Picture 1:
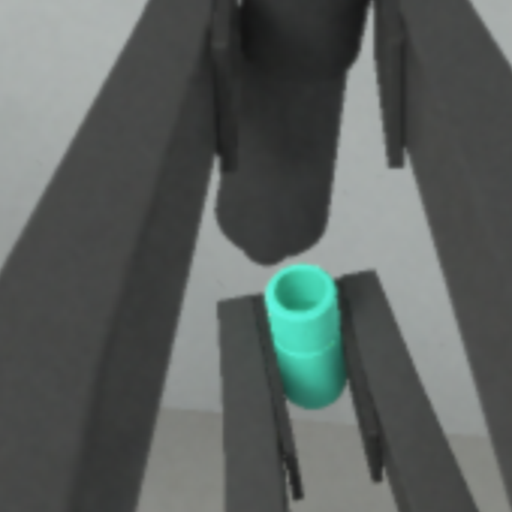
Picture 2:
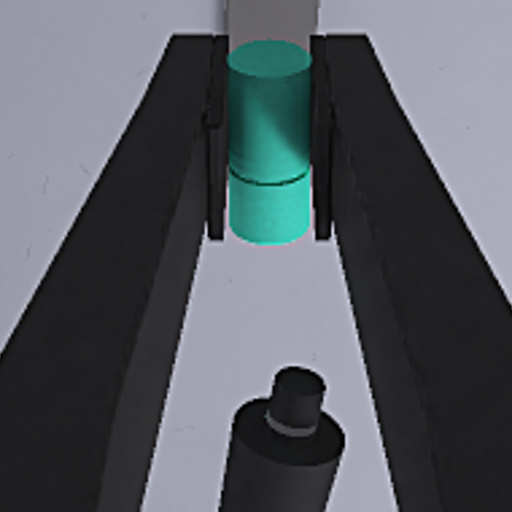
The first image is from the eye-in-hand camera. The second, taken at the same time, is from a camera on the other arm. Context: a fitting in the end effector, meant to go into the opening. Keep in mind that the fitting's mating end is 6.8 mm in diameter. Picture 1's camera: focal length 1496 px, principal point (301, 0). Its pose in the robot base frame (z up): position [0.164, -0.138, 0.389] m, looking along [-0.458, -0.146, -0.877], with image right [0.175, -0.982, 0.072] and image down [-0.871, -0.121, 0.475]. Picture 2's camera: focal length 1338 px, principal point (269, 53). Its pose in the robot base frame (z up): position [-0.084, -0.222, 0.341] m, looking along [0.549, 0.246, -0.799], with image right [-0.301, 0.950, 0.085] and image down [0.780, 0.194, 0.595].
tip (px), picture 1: (266, 246)
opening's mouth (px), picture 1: (300, 290)
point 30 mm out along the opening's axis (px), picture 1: (279, 152)
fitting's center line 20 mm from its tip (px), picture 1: (281, 151)
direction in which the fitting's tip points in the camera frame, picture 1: [-0.11, 0.71, 0.70]
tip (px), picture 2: (300, 380)
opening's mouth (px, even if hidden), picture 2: (269, 225)
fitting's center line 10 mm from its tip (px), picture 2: (285, 445)
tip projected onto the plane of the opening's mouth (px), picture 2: (302, 252)
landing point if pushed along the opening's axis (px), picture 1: (280, 331)
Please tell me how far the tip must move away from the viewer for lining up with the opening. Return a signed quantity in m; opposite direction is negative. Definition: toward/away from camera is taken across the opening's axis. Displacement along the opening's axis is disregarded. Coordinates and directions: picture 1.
+0.007
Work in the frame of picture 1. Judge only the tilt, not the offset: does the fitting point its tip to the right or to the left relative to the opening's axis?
left
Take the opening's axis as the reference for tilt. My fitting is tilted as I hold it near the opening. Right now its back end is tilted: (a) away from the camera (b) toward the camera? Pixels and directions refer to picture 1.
b
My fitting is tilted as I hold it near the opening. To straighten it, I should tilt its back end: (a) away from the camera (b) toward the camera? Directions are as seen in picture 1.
a
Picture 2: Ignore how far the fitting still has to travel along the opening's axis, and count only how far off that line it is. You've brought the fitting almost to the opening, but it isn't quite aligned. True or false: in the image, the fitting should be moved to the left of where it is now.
True
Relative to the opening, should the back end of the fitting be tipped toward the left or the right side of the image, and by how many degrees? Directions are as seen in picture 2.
Toward the right side, 11 degrees
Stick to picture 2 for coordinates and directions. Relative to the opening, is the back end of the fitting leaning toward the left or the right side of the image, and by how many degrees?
Toward the left side, 11 degrees
